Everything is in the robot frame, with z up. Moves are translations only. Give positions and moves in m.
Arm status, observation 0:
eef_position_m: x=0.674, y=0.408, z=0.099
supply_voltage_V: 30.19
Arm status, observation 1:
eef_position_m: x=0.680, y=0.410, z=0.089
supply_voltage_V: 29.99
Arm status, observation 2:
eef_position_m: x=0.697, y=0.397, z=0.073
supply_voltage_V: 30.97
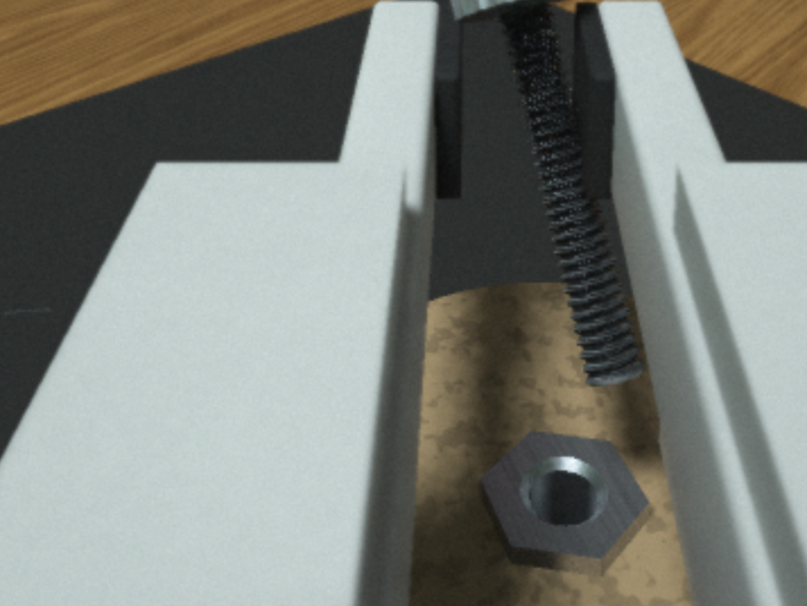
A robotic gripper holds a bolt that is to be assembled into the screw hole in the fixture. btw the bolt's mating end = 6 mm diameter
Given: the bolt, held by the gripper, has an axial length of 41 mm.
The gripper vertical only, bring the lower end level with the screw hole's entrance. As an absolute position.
x=0.697, y=0.397, z=0.057
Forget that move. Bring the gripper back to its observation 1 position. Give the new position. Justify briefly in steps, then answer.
Now at x=0.697, y=0.397, z=0.073
Move by x=-0.017, y=0.013, z=0.016
x: 0.697 - 0.017 = 0.680
y: 0.397 + 0.013 = 0.410
z: 0.073 + 0.016 = 0.089
So: x=0.680, y=0.410, z=0.089
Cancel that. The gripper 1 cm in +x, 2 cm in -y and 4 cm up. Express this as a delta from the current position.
x=0.010, y=-0.020, z=0.040
